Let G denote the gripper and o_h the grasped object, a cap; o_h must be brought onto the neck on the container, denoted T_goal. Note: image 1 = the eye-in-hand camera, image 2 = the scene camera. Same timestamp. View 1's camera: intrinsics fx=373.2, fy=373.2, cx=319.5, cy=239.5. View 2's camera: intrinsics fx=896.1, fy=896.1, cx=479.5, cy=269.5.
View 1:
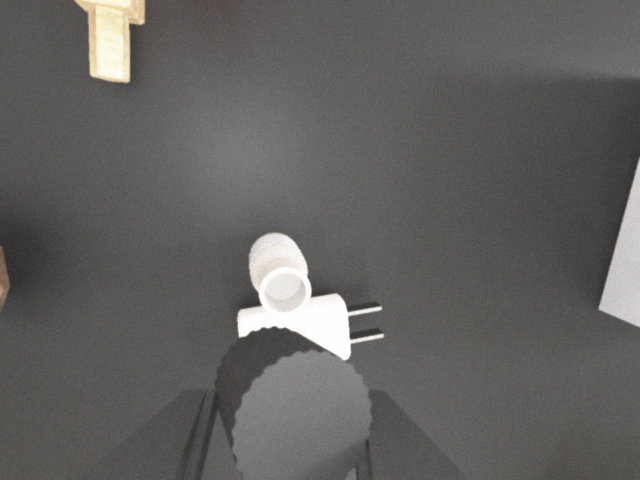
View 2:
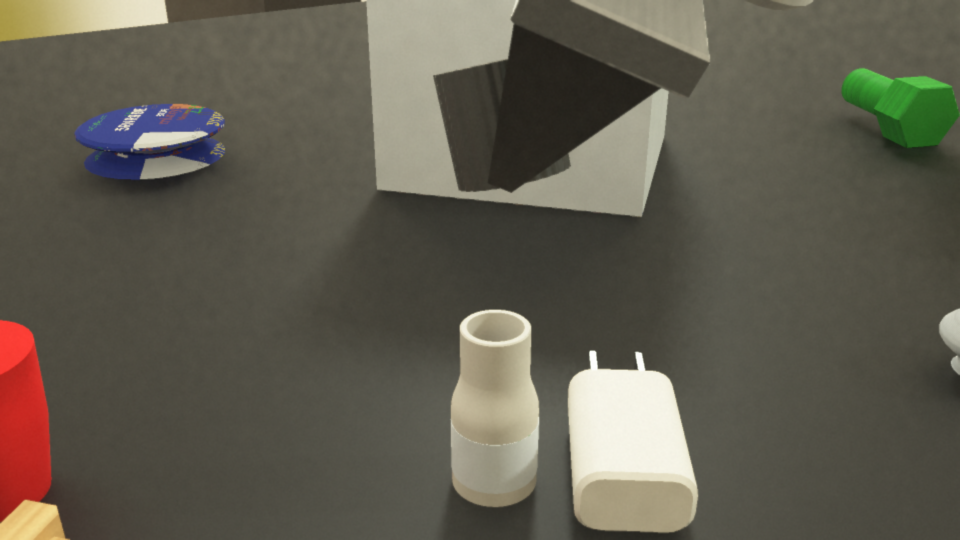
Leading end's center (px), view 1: (270, 380)
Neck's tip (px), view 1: (285, 292)
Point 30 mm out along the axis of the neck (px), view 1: (299, 338)
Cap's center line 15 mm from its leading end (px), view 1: (292, 407)
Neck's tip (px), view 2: (495, 326)
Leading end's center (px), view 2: (514, 177)
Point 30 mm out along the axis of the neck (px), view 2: (496, 202)
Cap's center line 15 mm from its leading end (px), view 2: (498, 101)
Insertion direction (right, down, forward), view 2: [0.00, 0.89, 0.45]
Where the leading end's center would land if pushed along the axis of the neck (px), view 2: (511, 345)
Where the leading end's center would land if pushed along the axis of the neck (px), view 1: (261, 308)

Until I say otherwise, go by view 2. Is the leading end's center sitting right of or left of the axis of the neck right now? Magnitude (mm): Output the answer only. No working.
4 mm right

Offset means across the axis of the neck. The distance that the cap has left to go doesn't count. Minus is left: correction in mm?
-4 mm

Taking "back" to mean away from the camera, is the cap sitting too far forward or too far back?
too far forward

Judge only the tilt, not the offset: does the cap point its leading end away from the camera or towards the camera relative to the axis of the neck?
Towards

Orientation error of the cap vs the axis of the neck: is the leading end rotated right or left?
Right

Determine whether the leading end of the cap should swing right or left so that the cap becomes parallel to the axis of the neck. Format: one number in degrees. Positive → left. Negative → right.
13

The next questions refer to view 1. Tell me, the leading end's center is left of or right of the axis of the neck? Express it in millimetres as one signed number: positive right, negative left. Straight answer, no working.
-8
